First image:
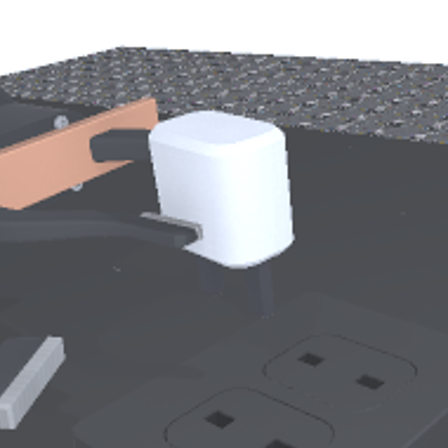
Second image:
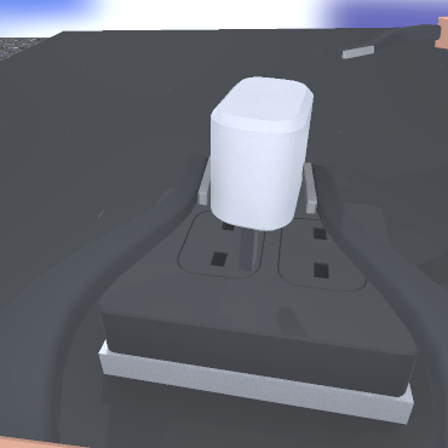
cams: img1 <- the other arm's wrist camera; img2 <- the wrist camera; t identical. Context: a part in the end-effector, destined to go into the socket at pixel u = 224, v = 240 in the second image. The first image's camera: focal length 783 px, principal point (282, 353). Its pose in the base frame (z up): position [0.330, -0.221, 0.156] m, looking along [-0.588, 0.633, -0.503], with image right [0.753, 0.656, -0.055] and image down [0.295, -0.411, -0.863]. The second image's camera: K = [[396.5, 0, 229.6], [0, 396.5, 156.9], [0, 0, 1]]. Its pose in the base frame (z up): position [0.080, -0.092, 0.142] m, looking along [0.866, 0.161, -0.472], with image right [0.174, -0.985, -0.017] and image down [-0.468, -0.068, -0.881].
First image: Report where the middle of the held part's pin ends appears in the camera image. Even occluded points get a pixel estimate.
(236, 302)
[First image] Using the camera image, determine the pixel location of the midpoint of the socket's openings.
(339, 369)
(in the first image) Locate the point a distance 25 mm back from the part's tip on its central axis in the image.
(226, 221)
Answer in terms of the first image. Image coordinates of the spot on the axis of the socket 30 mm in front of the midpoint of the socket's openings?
(337, 277)
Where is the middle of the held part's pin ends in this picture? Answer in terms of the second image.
(255, 241)
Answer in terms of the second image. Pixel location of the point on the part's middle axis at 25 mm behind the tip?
(260, 177)
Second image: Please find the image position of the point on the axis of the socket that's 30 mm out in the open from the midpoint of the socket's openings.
(222, 179)
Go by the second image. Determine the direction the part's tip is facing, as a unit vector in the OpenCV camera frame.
[-0.03, 0.88, 0.48]
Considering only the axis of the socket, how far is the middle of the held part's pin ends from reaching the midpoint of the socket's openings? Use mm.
21.9 mm
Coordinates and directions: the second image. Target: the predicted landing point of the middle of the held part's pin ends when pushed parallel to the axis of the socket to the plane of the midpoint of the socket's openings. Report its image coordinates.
(254, 289)
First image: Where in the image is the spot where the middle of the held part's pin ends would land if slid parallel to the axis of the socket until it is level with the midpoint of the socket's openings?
(243, 366)
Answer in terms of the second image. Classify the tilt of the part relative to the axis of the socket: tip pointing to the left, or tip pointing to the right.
Left
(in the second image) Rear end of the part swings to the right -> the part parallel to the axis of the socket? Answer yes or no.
No
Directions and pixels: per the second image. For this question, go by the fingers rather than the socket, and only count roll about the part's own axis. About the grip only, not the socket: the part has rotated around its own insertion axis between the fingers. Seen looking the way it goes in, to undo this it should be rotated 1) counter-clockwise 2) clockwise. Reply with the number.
1
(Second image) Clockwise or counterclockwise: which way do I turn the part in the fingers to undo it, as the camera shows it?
counterclockwise
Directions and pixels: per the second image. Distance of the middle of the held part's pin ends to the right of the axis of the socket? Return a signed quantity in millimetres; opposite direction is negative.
11.5
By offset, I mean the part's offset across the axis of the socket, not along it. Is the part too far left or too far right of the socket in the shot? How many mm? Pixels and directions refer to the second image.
Right, 11.5 mm
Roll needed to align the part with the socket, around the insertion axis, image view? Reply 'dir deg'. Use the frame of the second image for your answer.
ccw 6
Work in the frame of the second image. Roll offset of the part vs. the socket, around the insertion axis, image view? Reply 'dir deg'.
cw 6
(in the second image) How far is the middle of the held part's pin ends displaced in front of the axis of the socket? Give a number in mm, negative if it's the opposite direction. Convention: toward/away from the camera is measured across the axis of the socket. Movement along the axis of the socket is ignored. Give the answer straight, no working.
26.8
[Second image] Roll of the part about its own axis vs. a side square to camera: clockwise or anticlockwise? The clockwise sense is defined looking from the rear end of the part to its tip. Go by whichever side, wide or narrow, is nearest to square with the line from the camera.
Clockwise
